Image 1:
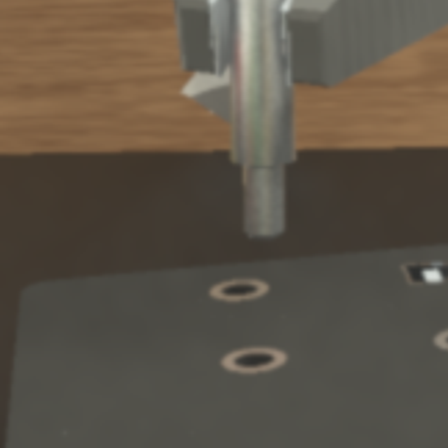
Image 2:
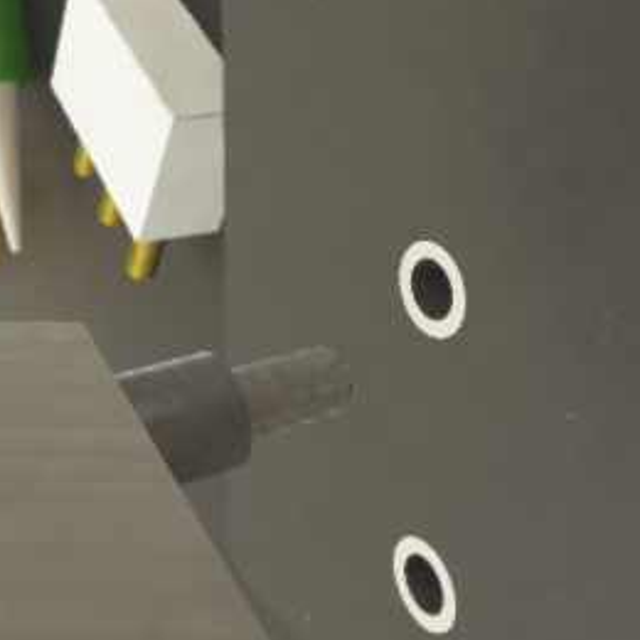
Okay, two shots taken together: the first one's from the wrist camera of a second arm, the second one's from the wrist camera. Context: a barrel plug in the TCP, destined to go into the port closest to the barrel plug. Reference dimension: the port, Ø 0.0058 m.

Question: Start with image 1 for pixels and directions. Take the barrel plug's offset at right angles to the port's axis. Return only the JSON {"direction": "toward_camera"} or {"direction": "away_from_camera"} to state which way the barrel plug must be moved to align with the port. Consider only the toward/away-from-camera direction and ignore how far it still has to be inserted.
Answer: {"direction": "toward_camera"}

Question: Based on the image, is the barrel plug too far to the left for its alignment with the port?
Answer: No

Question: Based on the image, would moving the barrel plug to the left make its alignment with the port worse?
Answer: No

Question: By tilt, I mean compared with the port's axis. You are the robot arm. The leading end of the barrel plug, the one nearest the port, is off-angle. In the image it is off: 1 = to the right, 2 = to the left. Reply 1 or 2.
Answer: 2

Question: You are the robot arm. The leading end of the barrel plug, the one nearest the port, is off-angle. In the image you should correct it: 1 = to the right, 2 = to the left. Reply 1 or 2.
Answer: 1

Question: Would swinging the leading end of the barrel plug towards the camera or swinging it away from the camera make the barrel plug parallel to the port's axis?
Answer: away

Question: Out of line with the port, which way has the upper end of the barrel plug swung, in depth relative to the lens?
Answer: Away from the lens
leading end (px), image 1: x=264, y=235
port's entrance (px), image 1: x=254, y=360
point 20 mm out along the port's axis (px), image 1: x=245, y=220
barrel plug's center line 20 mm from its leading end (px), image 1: x=262, y=94
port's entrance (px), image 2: x=431, y=289
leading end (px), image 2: x=336, y=377
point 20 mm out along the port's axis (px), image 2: x=235, y=323
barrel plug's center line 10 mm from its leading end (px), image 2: x=230, y=406
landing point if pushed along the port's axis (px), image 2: x=490, y=347
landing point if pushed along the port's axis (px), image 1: x=270, y=339
